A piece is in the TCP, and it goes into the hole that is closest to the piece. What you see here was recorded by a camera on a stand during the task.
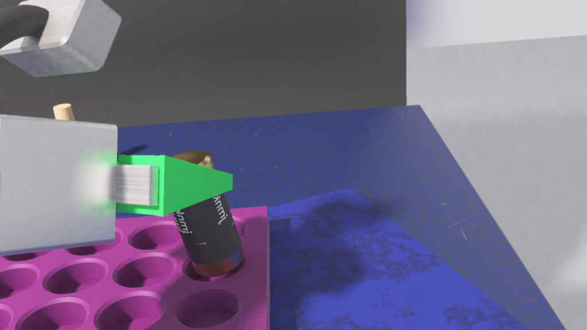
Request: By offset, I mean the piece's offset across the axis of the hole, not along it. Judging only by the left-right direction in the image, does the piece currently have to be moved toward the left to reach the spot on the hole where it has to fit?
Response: Yes
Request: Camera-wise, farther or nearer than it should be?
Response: Nearer
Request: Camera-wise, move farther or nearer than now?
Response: Farther
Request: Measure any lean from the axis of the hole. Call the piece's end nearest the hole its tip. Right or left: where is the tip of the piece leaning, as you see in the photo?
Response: right
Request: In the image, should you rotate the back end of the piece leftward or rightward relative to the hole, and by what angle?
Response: Rightward, 11°
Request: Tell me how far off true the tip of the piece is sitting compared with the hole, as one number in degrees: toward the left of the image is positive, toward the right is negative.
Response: -11°
